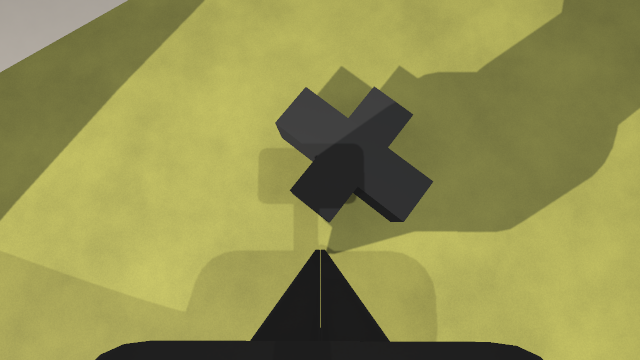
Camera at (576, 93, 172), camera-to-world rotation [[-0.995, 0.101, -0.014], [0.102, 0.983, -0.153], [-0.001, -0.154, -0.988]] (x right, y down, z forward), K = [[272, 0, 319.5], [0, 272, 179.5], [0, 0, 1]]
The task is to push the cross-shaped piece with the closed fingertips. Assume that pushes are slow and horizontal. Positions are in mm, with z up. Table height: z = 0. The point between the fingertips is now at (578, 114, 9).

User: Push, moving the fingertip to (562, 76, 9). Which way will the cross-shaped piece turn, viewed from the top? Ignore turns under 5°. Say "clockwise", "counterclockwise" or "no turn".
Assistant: no turn

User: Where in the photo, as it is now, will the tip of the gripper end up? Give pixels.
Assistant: (340, 191)

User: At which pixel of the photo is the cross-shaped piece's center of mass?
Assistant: (350, 157)

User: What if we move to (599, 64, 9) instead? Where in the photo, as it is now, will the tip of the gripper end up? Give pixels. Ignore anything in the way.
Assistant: (277, 178)

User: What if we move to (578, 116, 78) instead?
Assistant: (320, 293)
